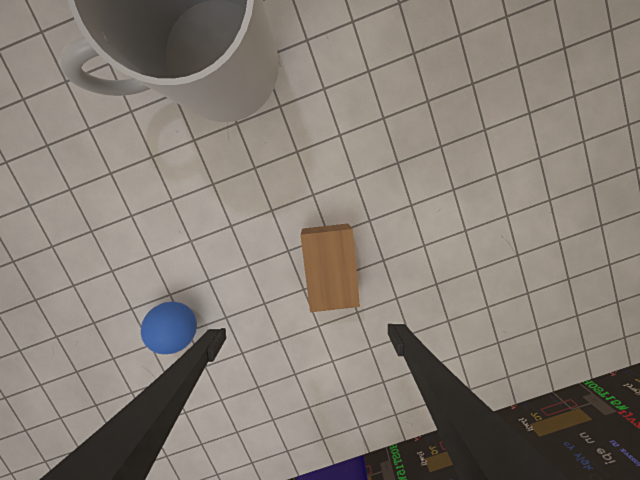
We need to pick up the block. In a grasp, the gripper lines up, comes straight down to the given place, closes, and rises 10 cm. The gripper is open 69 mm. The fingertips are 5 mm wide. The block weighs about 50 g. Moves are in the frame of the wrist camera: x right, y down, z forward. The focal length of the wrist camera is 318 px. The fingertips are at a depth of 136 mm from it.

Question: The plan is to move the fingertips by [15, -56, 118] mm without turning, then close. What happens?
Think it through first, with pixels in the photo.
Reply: Open fingertips: [288, 220] and [375, 218]
Their height above the table: 20 mm
Way in: clear.
Between the pads: nothing. They close 4 mm to the side of it.
Answer: The fingers miss it, and close on air.

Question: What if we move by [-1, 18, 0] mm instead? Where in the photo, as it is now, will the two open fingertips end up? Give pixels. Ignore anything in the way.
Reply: [224, 375] and [385, 370]

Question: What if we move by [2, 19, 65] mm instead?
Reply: [259, 332] and [368, 329]
